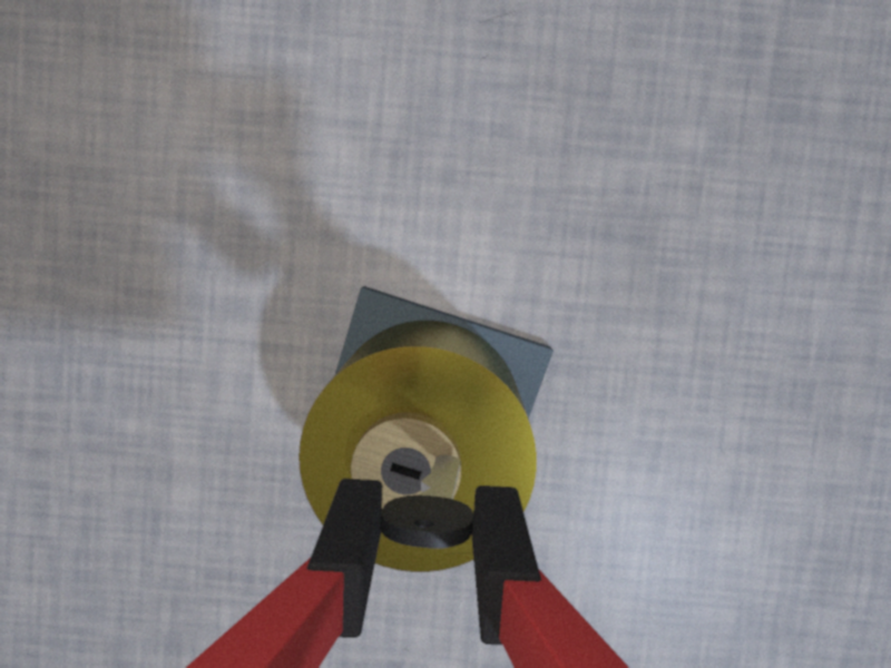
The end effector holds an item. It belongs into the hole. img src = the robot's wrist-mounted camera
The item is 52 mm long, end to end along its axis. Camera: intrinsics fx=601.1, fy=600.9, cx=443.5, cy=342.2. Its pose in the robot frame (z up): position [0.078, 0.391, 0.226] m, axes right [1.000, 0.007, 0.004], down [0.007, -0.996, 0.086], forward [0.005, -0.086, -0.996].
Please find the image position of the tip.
(446, 458)
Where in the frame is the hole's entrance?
(405, 471)
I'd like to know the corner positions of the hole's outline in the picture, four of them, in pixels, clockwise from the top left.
(392, 462), (422, 471), (419, 480), (389, 471)
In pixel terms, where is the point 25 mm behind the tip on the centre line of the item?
(436, 490)
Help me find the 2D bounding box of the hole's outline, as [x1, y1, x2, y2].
[389, 462, 422, 480]
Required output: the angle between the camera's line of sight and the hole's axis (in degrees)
23
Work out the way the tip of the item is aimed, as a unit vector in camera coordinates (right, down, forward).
[0.10, -0.11, 0.99]
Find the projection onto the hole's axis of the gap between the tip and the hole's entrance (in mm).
1.3
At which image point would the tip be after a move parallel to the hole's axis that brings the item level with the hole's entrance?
(446, 457)
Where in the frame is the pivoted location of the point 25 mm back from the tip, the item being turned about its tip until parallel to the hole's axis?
(443, 498)
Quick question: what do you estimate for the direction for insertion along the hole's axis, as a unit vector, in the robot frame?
[0.03, 0.10, -0.99]
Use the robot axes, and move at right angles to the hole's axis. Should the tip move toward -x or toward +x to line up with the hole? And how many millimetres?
11.4 mm -x
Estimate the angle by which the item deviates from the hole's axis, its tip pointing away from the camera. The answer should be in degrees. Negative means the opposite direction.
4
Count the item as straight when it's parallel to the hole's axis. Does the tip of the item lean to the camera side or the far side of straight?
It leans to the far side, by 4°.
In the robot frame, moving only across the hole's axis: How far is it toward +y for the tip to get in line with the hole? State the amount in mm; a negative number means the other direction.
-4.4
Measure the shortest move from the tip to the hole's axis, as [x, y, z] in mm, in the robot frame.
[-11.4, -4.4, -0.8]
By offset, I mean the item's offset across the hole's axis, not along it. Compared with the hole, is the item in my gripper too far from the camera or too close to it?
It's too close to the camera.
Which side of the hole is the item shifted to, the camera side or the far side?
The camera side, 6.0 mm.
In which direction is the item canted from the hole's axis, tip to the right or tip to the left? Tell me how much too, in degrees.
5 deg right
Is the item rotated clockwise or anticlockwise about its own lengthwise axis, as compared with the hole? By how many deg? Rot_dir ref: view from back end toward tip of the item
15 deg anticlockwise
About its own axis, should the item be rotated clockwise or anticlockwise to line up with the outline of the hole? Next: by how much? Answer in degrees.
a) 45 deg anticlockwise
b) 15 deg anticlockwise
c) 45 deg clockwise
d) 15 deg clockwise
d
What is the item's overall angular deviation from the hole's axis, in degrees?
6
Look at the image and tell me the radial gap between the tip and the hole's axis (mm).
12.3
